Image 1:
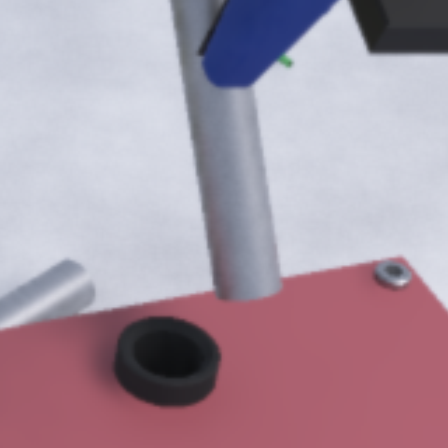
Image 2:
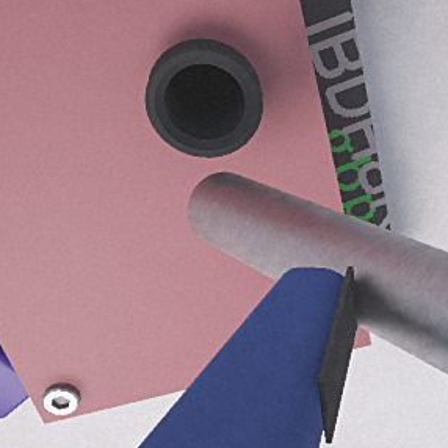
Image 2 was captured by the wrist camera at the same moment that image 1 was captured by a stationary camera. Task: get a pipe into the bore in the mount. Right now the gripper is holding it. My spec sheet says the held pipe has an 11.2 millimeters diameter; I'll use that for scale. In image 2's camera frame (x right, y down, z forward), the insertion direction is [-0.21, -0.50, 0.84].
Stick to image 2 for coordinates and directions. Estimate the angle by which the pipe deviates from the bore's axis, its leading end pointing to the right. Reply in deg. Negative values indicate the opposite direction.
-26
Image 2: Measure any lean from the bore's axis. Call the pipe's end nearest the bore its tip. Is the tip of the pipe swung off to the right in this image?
No.
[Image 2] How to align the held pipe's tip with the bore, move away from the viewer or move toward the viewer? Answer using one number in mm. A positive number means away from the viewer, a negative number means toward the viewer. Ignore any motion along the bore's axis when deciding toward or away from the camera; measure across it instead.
-12.2
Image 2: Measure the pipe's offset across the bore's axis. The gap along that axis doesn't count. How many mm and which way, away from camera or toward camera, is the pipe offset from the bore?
12.2 mm away from the camera.
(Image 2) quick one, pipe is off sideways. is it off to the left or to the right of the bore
to the right
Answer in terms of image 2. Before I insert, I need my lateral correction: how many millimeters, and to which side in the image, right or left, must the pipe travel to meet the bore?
3.2 mm, left
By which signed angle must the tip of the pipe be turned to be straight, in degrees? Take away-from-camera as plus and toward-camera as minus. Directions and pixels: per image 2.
-14°
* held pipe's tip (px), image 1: [248, 290]
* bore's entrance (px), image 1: [169, 348]
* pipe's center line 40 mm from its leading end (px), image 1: [213, 55]
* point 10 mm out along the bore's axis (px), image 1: [178, 303]
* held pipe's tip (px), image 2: [222, 208]
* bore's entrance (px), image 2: [205, 105]
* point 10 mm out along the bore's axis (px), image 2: [203, 128]
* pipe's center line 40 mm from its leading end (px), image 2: [386, 282]
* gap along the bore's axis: 10.6 mm
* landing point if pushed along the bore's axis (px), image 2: [223, 180]
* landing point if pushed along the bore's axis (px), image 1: [237, 338]
